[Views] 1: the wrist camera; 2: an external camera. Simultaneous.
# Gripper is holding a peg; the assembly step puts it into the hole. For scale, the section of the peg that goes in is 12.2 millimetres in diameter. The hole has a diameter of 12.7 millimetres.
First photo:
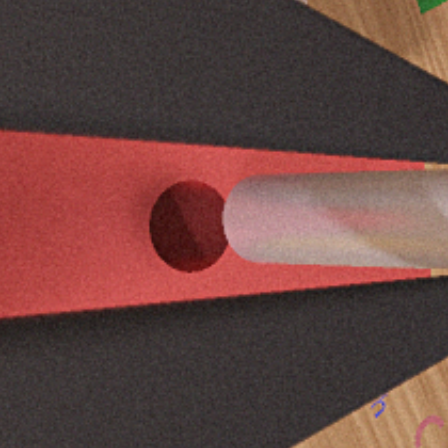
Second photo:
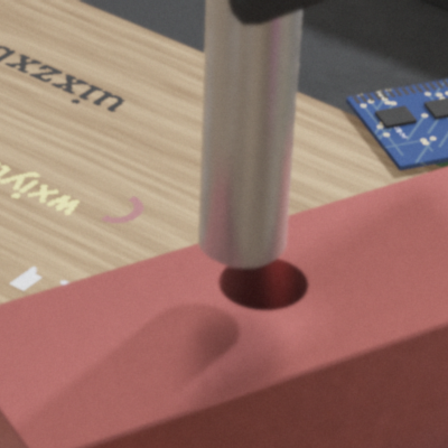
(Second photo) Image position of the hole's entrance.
[263, 283]
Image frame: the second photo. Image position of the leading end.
[241, 247]
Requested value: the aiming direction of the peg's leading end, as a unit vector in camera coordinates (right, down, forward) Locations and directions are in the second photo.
[-0.02, 0.76, 0.65]
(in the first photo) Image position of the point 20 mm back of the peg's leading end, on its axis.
[357, 218]
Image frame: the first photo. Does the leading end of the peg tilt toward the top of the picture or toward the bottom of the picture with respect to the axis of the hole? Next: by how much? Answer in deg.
0°
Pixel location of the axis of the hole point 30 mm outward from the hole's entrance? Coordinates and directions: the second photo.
[274, 101]
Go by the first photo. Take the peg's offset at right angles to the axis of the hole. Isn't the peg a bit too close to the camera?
No
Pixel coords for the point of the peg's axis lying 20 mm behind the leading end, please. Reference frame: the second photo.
[248, 123]
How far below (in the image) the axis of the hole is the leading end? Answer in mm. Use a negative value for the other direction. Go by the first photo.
-1
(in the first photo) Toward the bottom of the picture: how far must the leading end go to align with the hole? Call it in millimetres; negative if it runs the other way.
1
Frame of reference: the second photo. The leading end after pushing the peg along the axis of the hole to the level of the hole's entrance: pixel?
[239, 294]
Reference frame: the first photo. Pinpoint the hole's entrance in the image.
[191, 226]
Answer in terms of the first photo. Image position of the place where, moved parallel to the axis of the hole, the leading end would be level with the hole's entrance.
[218, 218]
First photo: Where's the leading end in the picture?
[256, 218]
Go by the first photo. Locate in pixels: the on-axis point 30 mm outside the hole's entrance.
[341, 227]
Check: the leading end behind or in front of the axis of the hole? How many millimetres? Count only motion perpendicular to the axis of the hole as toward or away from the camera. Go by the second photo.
3 mm in front
